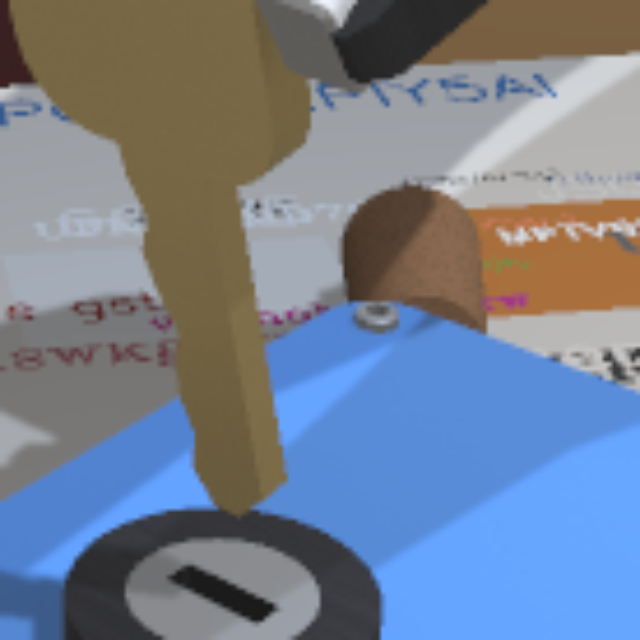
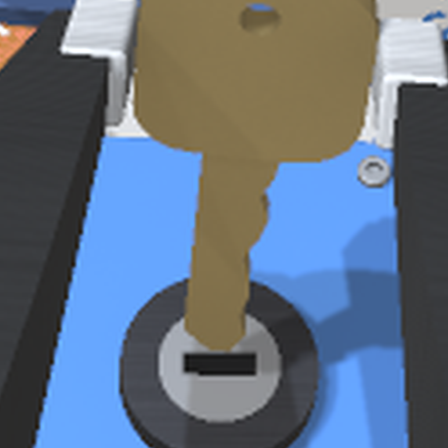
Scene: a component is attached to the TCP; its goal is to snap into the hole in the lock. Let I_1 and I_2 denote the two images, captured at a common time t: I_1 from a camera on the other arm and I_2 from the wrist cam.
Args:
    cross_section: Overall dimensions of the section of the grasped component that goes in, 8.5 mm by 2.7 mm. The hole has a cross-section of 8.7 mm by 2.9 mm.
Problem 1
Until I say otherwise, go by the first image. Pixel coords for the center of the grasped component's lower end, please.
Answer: [237, 500]
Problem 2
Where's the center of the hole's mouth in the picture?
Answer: [222, 593]
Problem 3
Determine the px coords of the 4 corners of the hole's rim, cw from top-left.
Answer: [165, 579], [189, 563], [281, 608], [256, 625]
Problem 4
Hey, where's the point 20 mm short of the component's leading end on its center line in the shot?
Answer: [196, 281]
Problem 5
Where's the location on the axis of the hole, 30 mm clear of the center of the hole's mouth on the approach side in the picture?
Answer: [235, 230]
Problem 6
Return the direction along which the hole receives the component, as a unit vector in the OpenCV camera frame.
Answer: [0.00, 0.92, 0.39]
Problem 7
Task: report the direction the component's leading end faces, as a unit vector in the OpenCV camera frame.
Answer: [0.18, 0.84, 0.52]
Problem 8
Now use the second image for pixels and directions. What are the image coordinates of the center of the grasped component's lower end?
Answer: [219, 341]
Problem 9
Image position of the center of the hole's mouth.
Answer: [219, 363]
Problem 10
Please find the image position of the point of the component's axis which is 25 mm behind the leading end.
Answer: [238, 188]
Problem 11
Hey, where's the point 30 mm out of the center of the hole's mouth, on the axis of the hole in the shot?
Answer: [232, 238]
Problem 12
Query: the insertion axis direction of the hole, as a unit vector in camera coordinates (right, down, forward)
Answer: [-0.04, 0.63, 0.78]
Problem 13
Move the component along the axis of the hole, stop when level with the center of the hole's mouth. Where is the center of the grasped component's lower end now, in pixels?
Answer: [216, 371]
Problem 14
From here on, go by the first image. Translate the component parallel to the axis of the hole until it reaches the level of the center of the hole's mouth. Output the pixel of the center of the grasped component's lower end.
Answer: [234, 590]
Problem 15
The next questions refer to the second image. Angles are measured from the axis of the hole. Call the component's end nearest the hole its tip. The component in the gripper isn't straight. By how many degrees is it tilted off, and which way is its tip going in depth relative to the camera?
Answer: 13°, tip toward the camera
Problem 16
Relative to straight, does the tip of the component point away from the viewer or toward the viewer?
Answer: toward
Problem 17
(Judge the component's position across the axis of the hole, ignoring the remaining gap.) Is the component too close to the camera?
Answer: Yes.
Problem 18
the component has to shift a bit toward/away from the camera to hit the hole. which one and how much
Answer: away, 1.0 mm
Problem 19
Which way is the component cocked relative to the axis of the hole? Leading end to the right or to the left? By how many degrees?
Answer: 1° left
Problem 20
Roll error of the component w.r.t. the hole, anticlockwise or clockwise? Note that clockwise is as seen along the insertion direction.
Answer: Clockwise
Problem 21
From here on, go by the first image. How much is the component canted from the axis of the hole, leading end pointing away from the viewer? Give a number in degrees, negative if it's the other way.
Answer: 9
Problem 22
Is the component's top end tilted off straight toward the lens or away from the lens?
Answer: Toward the lens, 9 degrees.
